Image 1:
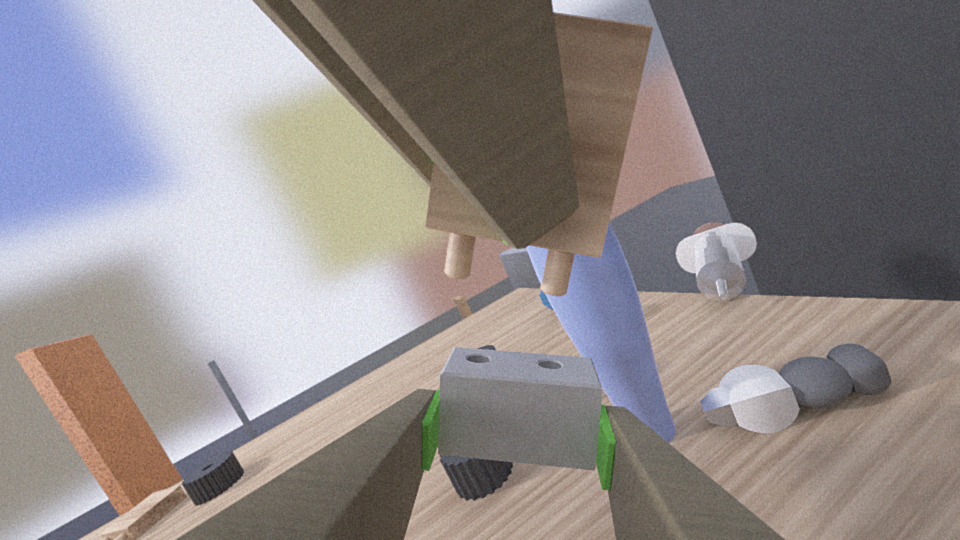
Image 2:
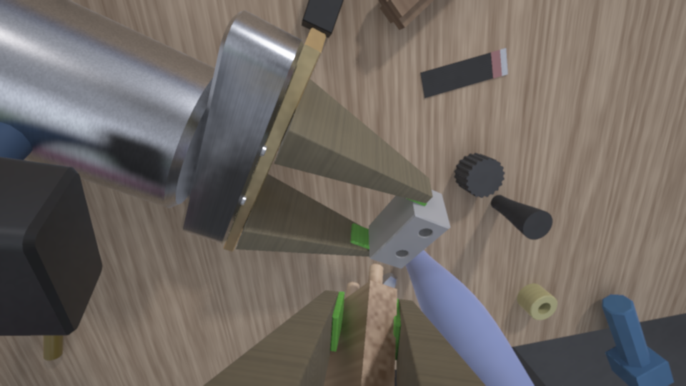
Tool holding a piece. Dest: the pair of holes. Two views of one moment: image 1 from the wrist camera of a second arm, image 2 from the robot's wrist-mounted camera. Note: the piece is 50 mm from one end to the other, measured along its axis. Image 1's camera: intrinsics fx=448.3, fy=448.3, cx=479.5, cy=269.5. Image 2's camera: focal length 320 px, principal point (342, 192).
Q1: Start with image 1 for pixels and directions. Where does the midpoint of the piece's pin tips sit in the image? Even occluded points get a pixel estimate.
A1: (504, 284)

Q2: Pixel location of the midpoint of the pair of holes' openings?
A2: (513, 360)

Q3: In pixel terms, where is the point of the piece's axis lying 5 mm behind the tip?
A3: (508, 261)

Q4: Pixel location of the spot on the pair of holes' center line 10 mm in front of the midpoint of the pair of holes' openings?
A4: (515, 327)

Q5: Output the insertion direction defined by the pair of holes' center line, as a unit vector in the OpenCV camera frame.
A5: [-0.04, 0.98, 0.17]

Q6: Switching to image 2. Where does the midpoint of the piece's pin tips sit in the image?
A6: (364, 275)

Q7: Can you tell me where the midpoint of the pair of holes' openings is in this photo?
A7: (413, 244)

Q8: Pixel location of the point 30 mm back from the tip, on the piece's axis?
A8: (356, 353)

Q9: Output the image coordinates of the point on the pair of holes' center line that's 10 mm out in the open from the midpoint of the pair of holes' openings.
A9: (415, 260)

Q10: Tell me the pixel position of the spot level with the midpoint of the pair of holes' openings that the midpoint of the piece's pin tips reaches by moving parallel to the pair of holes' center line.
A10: (363, 223)

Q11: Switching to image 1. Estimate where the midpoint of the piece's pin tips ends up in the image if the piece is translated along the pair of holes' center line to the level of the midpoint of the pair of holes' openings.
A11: (498, 410)

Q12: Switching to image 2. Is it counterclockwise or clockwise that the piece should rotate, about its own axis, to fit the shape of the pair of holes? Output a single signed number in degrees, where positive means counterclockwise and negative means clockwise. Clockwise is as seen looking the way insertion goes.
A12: -1

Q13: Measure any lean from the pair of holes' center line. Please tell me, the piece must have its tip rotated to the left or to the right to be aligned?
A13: To the left.

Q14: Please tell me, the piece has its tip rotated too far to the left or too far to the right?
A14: Too far to the right.

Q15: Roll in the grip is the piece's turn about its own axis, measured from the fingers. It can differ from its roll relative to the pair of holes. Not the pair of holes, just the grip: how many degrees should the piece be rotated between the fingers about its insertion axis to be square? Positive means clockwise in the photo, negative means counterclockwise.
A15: -26°

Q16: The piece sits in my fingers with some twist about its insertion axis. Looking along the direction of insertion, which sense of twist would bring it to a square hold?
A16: Counterclockwise

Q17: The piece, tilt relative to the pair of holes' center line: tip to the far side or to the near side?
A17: near side

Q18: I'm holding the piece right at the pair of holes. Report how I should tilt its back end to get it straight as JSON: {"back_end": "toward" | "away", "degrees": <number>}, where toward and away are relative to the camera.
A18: {"back_end": "toward", "degrees": 4}

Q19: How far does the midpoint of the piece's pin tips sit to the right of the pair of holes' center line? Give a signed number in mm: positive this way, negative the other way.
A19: -23.5

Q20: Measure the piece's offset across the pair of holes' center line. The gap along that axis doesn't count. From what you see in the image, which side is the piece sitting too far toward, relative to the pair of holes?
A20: The left

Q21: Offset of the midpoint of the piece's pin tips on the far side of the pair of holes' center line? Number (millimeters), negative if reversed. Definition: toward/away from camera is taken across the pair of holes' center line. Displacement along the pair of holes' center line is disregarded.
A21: -19.5

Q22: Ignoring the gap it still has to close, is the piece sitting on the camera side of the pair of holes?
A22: Yes

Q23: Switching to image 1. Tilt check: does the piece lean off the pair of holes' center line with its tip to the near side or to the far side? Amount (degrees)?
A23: far side, 3 degrees

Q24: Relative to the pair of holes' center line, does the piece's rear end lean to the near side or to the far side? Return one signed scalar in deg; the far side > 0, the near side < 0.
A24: -3

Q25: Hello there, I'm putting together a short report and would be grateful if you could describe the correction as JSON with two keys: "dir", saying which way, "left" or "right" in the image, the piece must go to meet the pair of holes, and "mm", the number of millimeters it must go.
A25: {"dir": "right", "mm": 3.2}

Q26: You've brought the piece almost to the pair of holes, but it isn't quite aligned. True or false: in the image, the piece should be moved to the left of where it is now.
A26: False
